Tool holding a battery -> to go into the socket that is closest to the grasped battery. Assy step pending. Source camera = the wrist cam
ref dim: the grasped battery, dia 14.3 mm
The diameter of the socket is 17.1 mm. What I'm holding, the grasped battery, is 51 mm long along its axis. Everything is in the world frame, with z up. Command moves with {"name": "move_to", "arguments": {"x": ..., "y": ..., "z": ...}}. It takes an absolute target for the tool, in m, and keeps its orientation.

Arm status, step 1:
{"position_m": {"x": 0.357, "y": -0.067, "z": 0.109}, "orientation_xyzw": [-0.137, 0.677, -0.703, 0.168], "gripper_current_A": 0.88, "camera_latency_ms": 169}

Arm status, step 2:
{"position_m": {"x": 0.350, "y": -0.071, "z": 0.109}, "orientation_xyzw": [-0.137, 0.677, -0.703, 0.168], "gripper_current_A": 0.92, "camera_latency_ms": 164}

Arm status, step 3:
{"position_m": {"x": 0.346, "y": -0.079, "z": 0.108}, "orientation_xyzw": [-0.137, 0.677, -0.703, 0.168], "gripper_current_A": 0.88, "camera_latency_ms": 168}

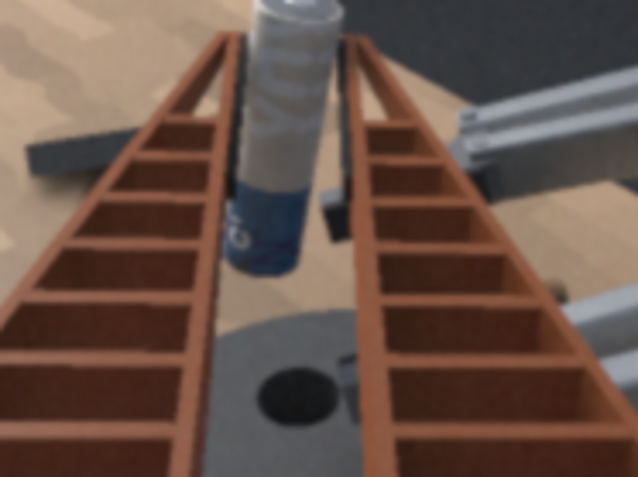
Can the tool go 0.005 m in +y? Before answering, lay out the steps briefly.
Now at {"x": 0.346, "y": -0.079, "z": 0.108}
Move by {"x": 0.000, "y": 0.005, "z": 0.000}
x: 0.346 + 0.000 = 0.346
y: -0.079 + 0.005 = -0.074
z: 0.108 + 0.000 = 0.108
=> {"name": "move_to", "arguments": {"x": 0.346, "y": -0.074, "z": 0.108}}
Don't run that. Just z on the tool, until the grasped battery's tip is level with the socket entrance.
{"name": "move_to", "arguments": {"x": 0.346, "y": -0.079, "z": 0.073}}
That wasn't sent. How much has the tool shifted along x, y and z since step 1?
{"x": -0.011, "y": -0.012, "z": -0.001}
